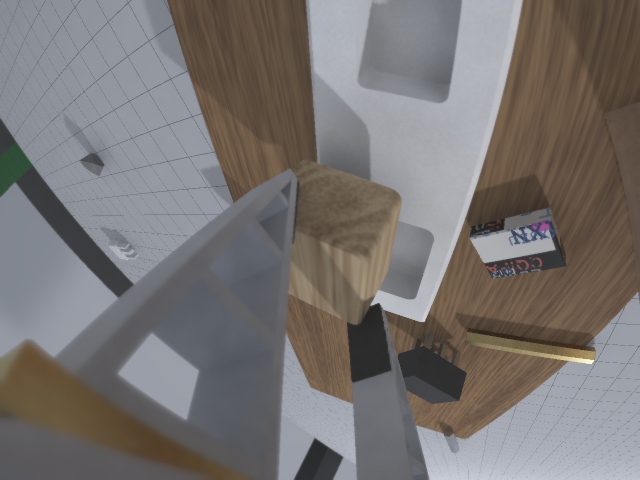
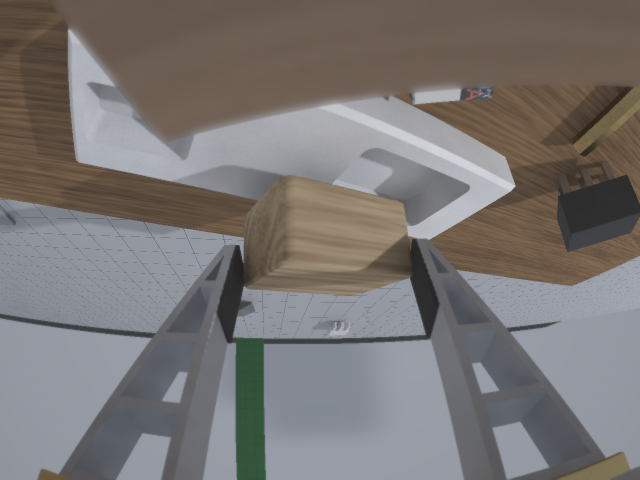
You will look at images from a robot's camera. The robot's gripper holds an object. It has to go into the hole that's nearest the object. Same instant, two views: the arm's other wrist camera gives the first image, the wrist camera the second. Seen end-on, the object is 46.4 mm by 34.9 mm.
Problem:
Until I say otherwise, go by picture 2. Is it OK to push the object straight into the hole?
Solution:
No. Swing the object's back end 6° toward the camera, pivoting on its leading end. Shift the object 0.0257 m right and 0.0041 m away from the camera. Then guide it straight in.

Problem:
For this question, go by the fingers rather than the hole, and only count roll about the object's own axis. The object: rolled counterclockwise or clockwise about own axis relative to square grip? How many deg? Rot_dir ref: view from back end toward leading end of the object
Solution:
Clockwise, 32°
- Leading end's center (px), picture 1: (349, 220)
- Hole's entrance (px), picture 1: (381, 258)
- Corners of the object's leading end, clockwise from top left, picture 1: (302, 157), (401, 191), (386, 271), (312, 240)
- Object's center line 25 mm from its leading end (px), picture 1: (313, 276)
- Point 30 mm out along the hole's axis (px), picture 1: (354, 321)
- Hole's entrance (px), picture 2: (396, 194)
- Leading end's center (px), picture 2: (323, 209)
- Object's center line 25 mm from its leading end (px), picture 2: (327, 281)
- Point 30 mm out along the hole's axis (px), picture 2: (407, 273)
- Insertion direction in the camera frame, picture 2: [-0.03, -0.90, 0.43]
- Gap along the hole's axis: 0.0057 m
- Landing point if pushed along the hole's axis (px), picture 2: (322, 195)
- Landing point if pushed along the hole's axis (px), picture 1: (354, 209)

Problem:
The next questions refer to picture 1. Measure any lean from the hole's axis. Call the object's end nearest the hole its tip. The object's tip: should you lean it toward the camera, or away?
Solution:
away

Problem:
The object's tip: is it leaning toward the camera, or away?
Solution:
toward
